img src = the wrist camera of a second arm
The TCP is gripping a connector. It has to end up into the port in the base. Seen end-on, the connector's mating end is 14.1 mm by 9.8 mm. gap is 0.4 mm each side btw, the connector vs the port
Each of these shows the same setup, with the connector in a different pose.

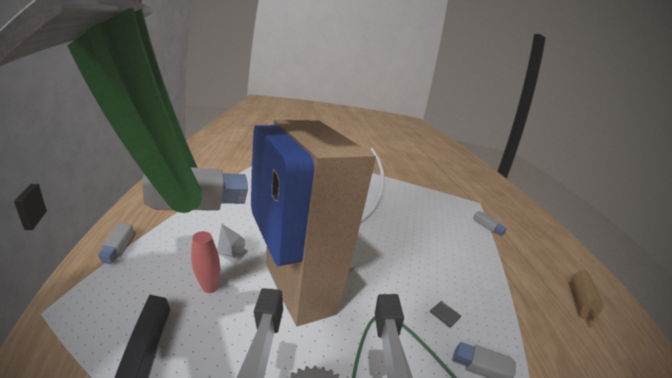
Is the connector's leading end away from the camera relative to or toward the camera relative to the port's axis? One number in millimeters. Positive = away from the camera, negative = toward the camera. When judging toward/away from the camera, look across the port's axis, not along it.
+4.0
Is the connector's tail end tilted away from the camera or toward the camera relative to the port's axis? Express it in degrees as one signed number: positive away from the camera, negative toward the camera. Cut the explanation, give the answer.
-4
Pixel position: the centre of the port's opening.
[275, 186]
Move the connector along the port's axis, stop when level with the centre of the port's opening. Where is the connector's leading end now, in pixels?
[273, 188]

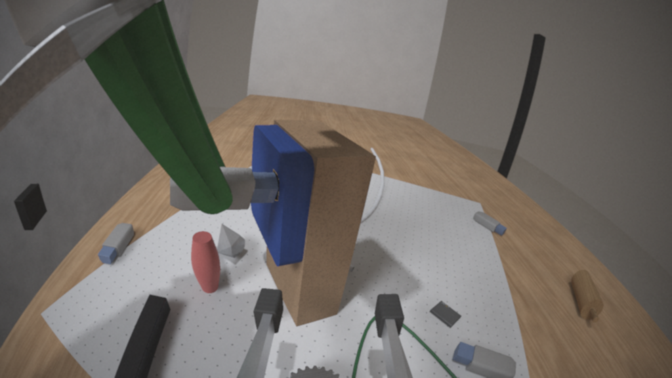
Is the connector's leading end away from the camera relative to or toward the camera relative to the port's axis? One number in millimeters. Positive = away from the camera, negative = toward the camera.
-2.0
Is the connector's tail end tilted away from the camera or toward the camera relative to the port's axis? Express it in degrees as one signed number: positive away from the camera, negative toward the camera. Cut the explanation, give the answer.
-5
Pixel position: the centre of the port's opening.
[275, 186]
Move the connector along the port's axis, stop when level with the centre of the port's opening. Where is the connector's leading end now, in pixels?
[276, 188]

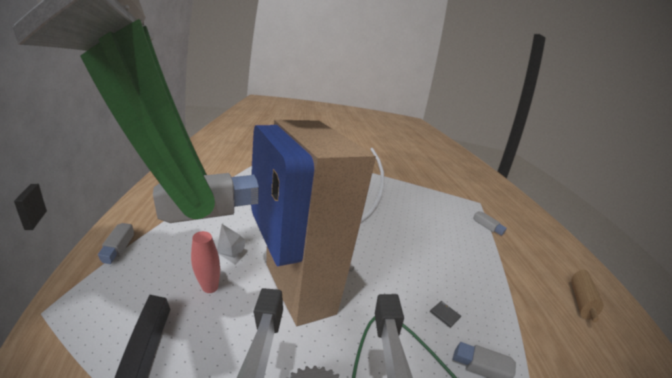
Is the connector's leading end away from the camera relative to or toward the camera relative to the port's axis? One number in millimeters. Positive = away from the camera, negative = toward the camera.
+2.0
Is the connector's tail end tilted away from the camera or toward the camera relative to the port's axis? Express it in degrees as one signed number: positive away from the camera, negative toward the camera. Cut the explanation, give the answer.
0
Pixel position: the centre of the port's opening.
[275, 186]
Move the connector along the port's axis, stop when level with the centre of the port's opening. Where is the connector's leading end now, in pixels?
[274, 189]
